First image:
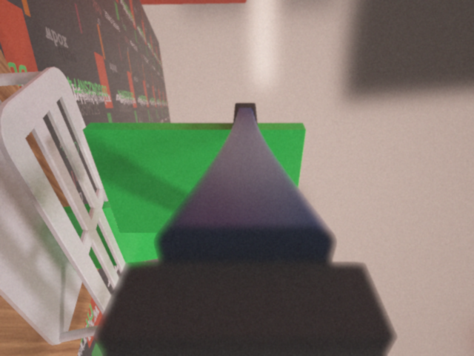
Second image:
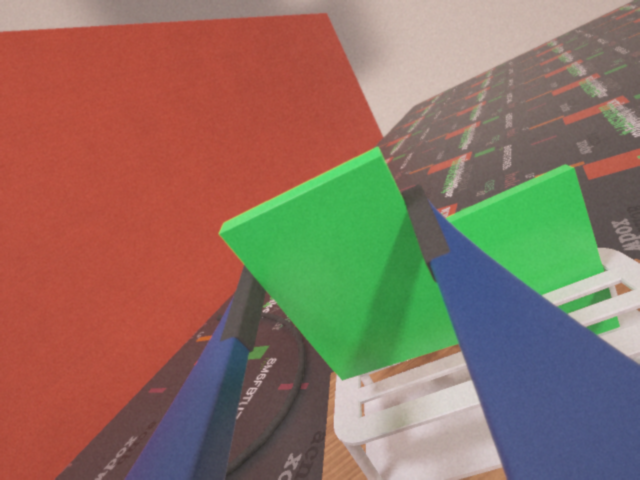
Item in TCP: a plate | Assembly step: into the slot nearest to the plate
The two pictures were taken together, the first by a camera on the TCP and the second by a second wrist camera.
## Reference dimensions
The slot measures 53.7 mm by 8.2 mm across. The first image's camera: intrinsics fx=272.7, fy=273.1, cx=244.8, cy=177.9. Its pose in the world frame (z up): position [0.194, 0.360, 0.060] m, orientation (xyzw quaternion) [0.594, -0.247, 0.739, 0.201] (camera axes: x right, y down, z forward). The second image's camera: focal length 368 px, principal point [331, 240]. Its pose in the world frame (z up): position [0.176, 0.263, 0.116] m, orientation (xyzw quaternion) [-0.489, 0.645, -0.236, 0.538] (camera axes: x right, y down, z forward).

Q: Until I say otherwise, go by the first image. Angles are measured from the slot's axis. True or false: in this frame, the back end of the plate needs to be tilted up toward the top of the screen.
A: True
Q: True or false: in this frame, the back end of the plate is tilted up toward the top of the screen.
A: False
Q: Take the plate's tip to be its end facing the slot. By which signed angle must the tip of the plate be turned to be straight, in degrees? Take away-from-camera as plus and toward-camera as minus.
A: -10°
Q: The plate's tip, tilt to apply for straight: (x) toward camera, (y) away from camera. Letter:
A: x
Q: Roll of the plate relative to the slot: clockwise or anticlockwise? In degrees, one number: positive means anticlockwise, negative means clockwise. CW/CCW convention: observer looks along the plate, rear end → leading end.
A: -3
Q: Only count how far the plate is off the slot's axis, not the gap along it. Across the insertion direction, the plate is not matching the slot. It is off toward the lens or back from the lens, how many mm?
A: Back from the lens, 0.7 mm.
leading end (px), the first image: [106, 183]
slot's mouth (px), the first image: [62, 192]
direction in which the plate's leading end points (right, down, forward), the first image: [-1.00, 0.00, 0.00]
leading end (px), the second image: [401, 355]
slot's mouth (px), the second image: [420, 387]
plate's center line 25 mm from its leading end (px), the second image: [375, 315]
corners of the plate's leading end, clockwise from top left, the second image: [341, 368], [463, 328], [468, 340], [342, 381]
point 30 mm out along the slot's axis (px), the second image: [389, 331]
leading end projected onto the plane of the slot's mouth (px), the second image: [417, 385]
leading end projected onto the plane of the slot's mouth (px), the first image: [62, 189]
